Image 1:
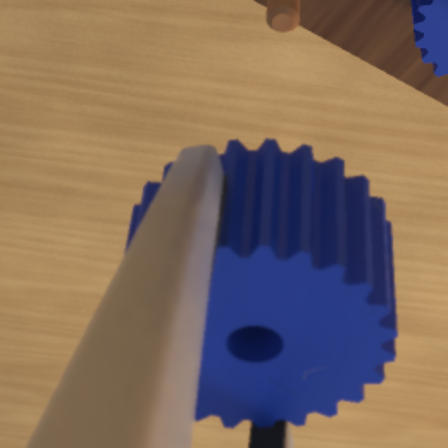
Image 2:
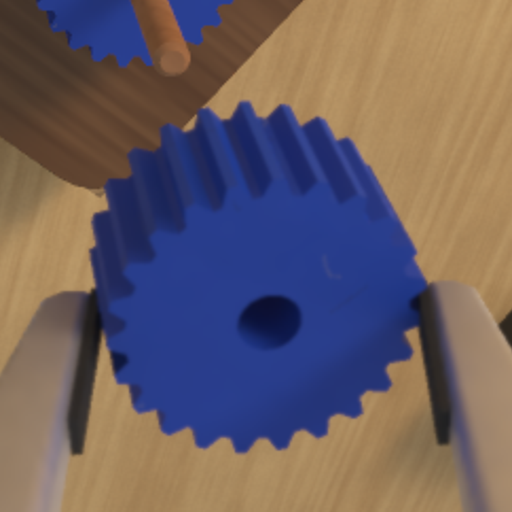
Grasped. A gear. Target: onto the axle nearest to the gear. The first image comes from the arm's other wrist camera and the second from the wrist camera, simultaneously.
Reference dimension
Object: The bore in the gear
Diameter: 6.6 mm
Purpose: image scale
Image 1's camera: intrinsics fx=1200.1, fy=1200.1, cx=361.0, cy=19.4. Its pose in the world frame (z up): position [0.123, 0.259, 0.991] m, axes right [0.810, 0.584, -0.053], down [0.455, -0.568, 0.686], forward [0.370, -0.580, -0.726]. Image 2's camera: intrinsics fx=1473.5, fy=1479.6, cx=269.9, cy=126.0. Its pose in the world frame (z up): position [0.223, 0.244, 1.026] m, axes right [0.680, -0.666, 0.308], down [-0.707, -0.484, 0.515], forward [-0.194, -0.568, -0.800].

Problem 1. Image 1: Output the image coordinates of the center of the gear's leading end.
x=261, y=234

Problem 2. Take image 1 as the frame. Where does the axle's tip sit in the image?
x=282, y=22

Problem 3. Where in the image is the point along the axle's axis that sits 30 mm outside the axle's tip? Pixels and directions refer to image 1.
x=277, y=157

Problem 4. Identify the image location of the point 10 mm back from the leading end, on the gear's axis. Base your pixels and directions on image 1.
x=257, y=297

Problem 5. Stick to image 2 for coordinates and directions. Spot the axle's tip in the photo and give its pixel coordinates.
x=172, y=61

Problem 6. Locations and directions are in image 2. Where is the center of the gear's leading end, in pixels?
x=238, y=235

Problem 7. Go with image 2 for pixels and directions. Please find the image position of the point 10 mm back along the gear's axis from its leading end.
x=256, y=285

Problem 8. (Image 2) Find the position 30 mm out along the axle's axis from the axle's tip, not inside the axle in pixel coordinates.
x=212, y=166

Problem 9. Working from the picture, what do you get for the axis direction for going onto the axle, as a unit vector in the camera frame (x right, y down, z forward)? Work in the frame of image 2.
[-0.21, -0.44, 0.87]

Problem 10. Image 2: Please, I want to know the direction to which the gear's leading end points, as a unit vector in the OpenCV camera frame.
[-0.21, -0.45, 0.87]

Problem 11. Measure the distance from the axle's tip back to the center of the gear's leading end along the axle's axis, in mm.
43.2

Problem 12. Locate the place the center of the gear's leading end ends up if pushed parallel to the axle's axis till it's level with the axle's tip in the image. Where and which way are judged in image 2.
x=176, y=72

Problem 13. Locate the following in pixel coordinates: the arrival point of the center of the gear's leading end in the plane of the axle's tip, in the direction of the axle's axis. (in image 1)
x=272, y=26

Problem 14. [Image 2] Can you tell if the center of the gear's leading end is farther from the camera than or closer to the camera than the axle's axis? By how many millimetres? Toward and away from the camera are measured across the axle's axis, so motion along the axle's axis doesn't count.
1.7 mm farther

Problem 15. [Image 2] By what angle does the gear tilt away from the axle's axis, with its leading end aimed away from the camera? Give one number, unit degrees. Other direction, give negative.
-0.2
